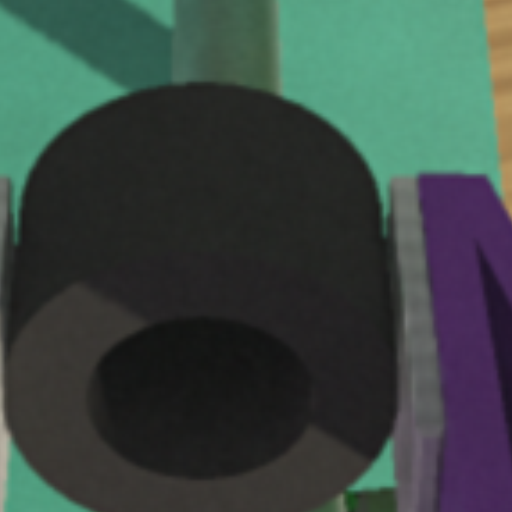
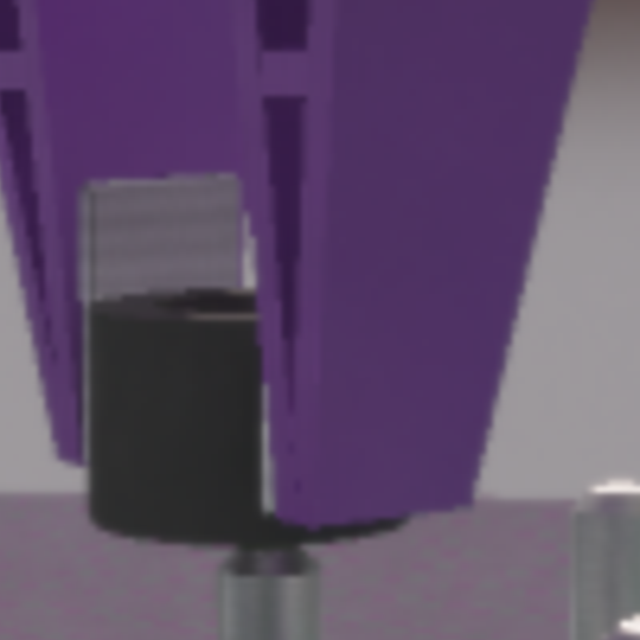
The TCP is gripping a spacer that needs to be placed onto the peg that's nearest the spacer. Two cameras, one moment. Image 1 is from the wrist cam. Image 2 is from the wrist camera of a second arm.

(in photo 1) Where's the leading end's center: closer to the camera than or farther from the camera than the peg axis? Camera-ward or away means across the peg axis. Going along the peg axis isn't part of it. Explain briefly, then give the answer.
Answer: Photo 1: leading end at [200, 221], peg at [229, 228]
Photo 2: leading end at [249, 518], peg at [269, 546]
Let g be the gap along the axis, d the offset away from photo 1's camera, and s the offset to the right in photo 1
s ≈ -1.8 mm
In photo 1 it looks -0.4 mm out along the axis: 0.66 g + 0.75 d + 0.01 s = -0.4
In photo 2 it looks 2.0 mm out along the axis: 0.98 g + 0.1 d + 0.15 s = 2.0
Solving: g = 2.6 mm, d = -2.8 mm
Final answer: Closer

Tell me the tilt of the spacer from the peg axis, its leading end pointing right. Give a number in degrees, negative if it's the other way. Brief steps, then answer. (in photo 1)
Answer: Leading end at [200, 221]
10 mm back along its center line: [200, 332]
If it were straight, that would be at [200, 332]
The difference has a component of 0.0 px left
At about 16.66 px/mm, that's 0.0 / 16.66 = 0.0 mm
Its tail end leans asin(0.0 / 10) = 0° that way
Final answer: 0
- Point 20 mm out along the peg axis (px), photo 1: [232, 457]
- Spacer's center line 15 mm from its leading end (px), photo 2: [248, 311]
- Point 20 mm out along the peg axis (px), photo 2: [269, 274]
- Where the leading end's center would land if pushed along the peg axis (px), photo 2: [249, 554]
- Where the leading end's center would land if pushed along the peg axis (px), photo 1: [200, 194]
